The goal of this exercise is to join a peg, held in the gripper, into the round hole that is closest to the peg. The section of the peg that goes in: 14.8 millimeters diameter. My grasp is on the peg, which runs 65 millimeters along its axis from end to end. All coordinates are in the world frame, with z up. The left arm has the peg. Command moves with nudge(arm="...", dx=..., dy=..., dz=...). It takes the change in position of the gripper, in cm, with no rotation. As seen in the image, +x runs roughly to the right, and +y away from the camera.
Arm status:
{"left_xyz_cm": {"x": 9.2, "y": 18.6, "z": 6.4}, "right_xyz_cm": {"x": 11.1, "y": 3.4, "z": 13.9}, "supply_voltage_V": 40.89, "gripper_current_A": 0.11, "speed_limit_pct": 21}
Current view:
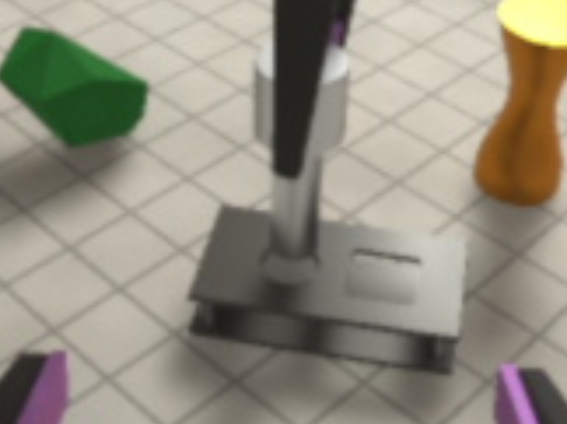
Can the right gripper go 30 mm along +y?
nudge(arm="right", dx=0.0, dy=3.0, dz=0.0)
